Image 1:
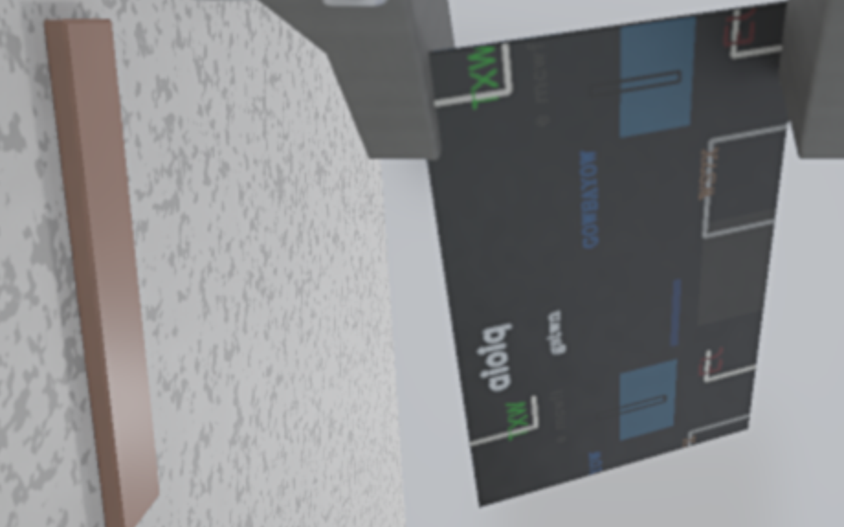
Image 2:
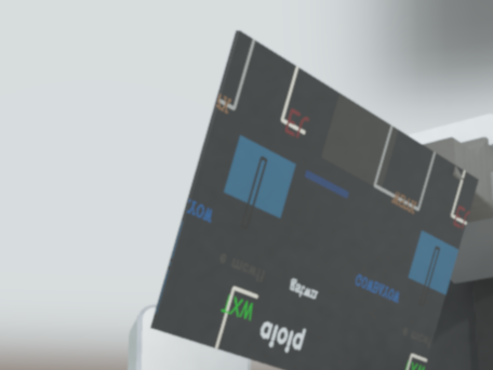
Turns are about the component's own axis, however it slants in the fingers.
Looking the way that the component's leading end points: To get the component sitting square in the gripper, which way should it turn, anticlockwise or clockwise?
clockwise

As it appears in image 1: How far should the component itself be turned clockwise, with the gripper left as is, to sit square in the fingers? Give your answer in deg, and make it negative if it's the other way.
21
